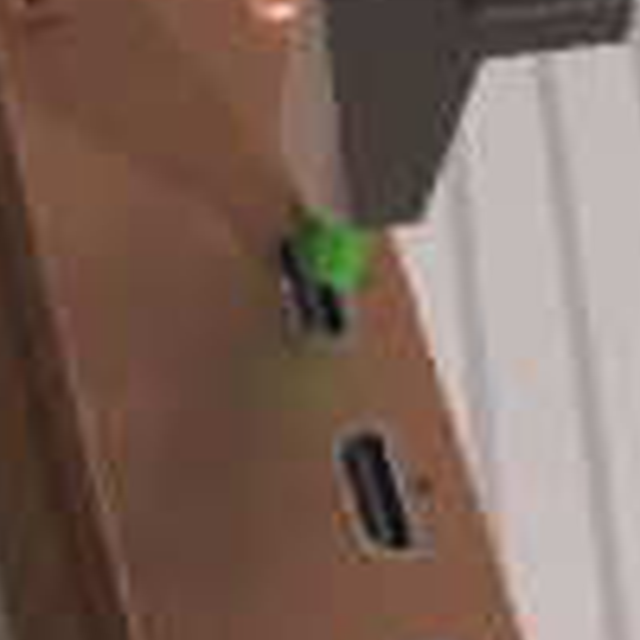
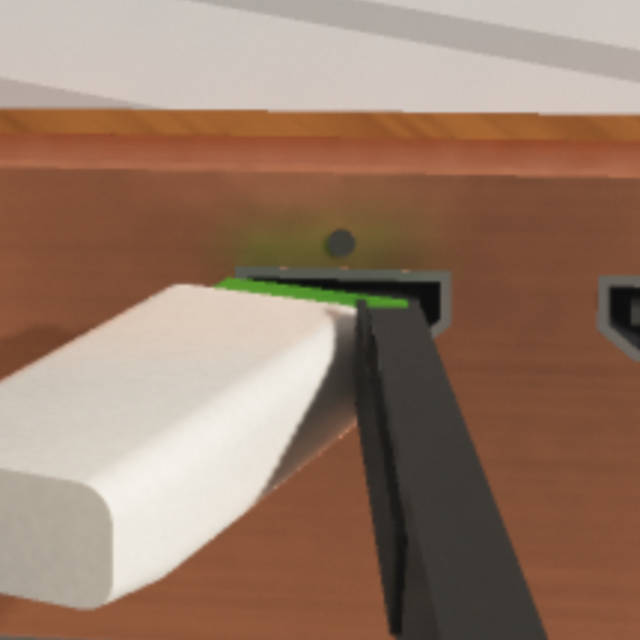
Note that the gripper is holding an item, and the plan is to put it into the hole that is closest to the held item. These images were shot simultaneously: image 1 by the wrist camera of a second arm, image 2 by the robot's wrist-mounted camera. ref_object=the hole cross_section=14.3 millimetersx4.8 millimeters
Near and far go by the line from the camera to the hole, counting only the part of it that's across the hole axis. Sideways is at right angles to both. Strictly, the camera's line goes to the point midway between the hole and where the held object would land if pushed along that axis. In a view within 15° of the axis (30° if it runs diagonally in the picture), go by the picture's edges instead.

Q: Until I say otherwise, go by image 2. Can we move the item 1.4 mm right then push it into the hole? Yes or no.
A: No. Swing the item's tail end 14° right and 7° to the near side, pivoting on its tip. Then make that move, and guide it straight in.
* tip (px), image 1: [319, 251]
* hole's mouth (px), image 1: [311, 283]
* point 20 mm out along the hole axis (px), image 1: [355, 157]
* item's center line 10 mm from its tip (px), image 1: [333, 171]
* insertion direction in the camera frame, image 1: [-0.17, 0.58, 0.80]
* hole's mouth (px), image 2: [342, 310]
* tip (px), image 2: [317, 317]
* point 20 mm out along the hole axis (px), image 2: [305, 390]
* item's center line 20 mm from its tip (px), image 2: [198, 396]
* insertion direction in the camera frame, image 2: [0.20, -0.26, 0.94]
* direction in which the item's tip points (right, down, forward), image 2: [0.45, -0.25, 0.85]
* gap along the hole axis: 3.5 mm
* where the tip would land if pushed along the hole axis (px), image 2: [323, 305]
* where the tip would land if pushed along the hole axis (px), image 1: [312, 272]
